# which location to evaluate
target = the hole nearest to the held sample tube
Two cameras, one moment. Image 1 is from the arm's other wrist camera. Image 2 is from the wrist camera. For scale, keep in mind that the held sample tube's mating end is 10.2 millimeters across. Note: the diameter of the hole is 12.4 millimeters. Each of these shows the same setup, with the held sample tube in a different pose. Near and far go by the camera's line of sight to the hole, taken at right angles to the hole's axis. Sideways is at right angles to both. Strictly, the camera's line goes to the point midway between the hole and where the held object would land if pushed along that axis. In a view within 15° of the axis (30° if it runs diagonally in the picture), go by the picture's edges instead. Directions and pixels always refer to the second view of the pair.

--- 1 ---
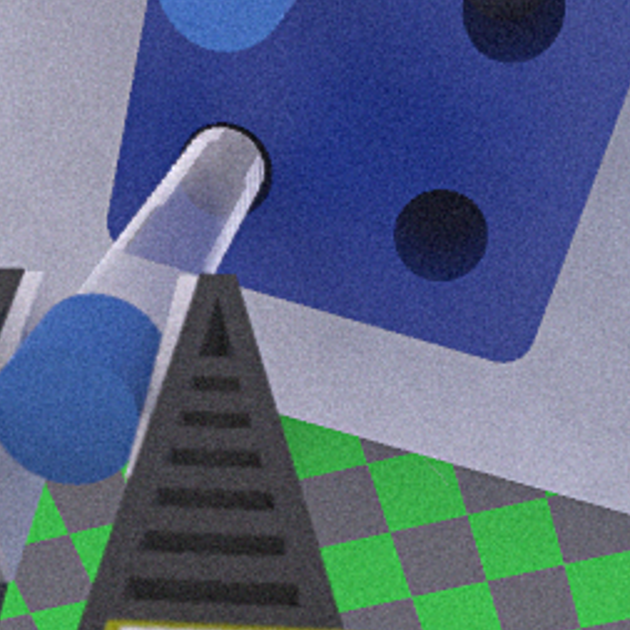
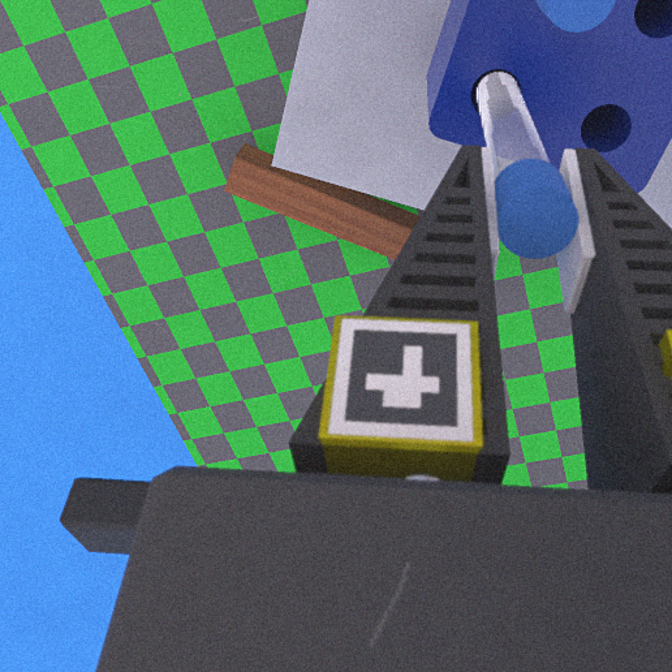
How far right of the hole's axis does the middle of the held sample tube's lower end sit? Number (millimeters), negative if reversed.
+0.4
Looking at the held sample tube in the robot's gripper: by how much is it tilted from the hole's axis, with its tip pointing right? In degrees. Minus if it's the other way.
+1
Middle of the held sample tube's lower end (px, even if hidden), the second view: (497, 91)
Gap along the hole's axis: 0.4 mm

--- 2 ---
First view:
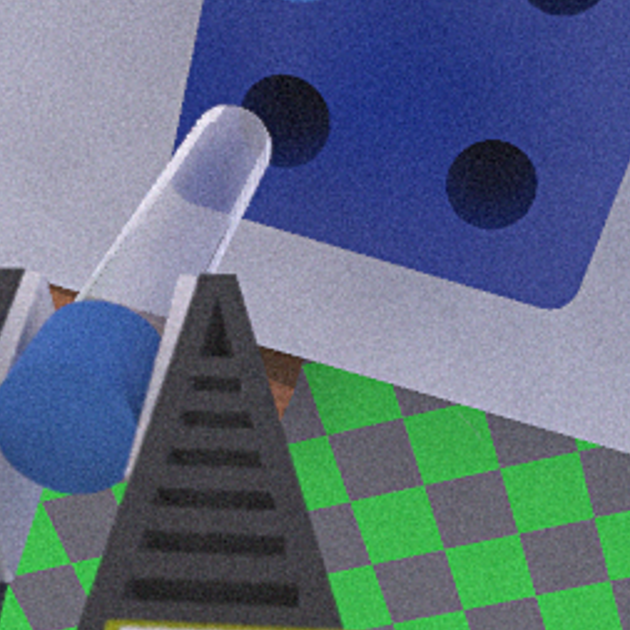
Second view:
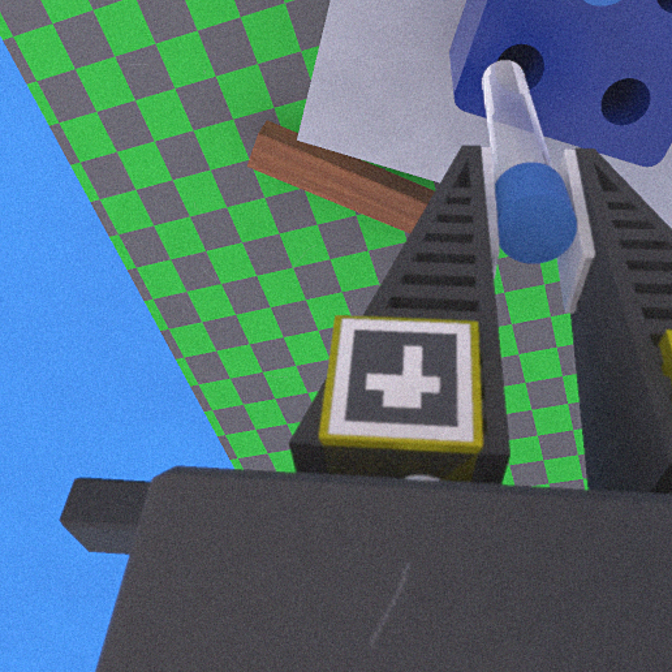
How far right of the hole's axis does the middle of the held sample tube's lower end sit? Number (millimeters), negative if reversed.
-4.7
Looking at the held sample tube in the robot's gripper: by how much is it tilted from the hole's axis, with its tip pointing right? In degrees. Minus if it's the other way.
+2
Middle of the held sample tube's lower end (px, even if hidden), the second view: (503, 80)
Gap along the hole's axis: 10.7 mm

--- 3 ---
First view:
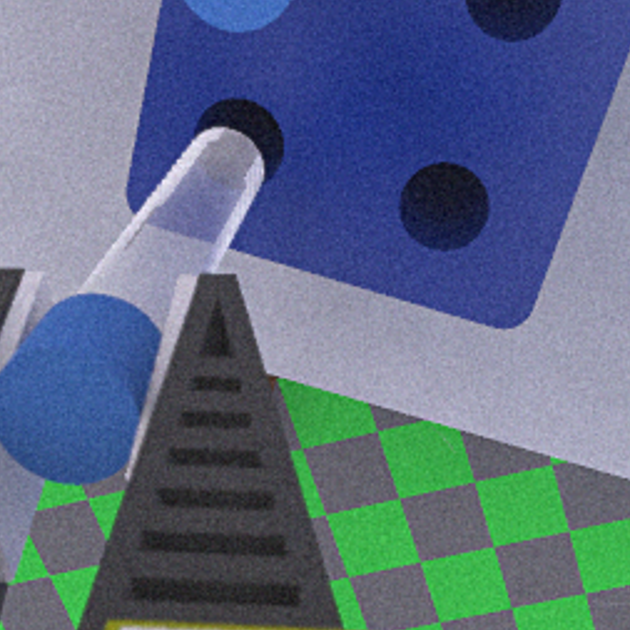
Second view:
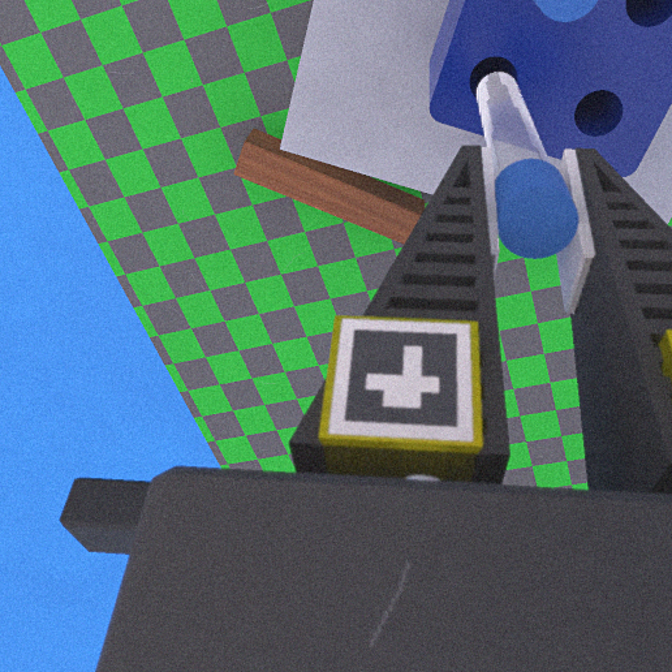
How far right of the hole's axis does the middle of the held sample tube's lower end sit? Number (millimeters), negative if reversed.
0.0
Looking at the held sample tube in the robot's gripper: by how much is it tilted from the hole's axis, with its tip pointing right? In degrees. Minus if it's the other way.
0
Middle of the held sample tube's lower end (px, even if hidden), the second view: (497, 91)
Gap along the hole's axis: 10.5 mm
